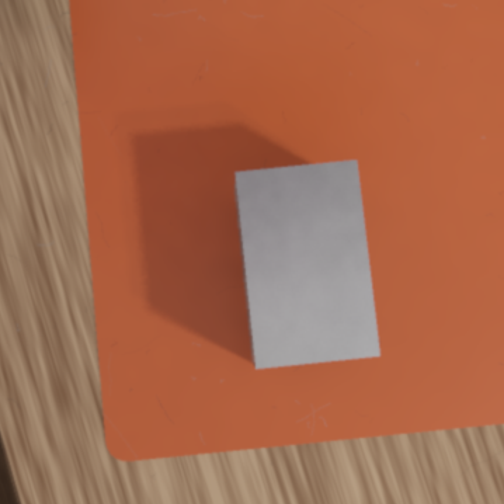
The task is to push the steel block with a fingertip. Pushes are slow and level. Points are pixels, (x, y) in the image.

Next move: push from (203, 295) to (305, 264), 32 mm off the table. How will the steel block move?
It slides along with almost no turn.
